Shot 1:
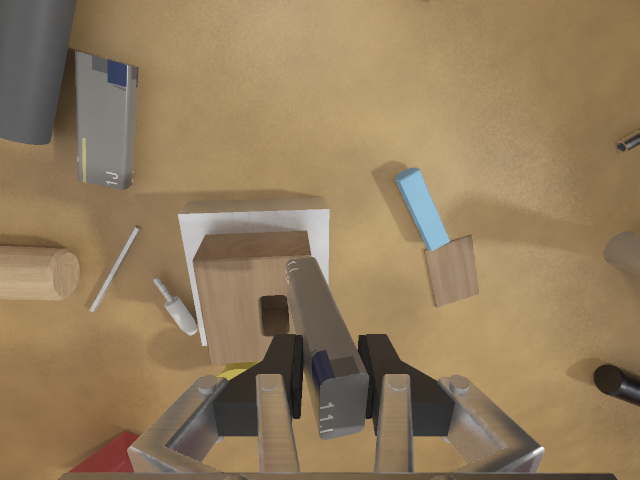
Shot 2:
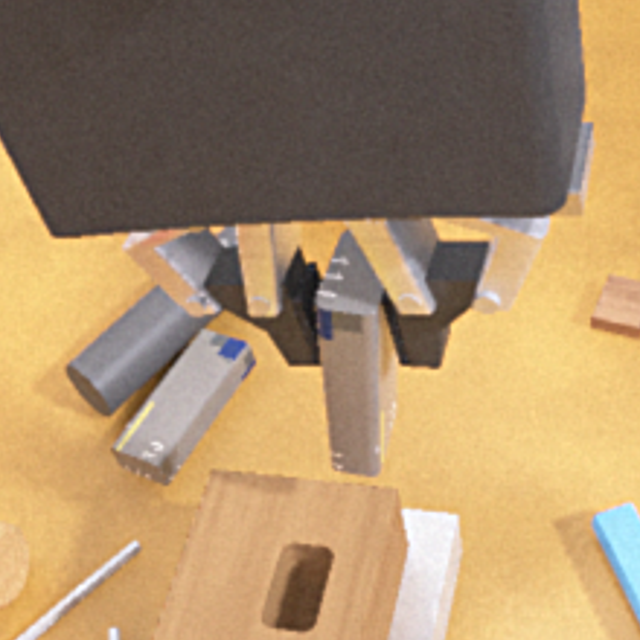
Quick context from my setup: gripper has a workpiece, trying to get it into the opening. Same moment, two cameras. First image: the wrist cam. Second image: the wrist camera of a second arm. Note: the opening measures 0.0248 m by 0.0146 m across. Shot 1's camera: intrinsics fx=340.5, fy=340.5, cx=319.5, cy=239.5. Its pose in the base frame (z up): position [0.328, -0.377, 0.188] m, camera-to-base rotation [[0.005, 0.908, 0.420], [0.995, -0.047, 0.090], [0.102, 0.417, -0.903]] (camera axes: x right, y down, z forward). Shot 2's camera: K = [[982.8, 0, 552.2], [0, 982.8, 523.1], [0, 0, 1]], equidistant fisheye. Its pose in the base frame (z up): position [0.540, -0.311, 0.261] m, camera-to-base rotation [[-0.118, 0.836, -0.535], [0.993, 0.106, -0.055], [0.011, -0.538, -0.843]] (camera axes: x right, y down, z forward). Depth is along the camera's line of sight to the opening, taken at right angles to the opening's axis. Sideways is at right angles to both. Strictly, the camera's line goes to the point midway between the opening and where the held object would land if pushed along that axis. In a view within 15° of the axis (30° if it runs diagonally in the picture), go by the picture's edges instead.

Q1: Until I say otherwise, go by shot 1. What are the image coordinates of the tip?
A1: [302, 282]
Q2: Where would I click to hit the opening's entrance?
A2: [274, 316]
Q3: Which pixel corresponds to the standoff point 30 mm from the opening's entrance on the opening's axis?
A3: [272, 361]
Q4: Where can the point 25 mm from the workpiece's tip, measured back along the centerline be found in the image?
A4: [315, 323]
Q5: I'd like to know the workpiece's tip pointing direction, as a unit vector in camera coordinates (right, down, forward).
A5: [-0.23, -0.44, 0.87]
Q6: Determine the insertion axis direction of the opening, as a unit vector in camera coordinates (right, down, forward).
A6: [-0.10, -0.42, 0.90]
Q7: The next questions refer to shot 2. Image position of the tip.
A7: [364, 436]
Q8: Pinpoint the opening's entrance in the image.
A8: [297, 586]
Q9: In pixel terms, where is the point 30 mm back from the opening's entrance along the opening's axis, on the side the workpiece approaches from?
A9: [270, 521]
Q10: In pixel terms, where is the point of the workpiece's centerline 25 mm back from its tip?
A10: [361, 373]
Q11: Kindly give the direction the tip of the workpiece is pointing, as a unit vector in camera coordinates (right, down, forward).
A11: [-0.13, 0.49, 0.86]
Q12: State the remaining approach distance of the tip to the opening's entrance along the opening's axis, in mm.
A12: 21.7 mm
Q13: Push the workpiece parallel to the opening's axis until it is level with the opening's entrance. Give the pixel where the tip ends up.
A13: [376, 486]
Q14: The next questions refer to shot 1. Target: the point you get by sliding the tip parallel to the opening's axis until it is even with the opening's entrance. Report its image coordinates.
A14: [299, 257]
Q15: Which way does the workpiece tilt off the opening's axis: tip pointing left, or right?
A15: Left
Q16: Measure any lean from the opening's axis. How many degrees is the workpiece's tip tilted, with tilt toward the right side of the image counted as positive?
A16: -7°
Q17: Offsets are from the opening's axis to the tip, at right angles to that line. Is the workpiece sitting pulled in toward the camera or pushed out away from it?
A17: Pulled in toward the camera, 32.4 mm.
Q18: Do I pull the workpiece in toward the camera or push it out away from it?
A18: Push it out away from the camera, 32.4 mm.
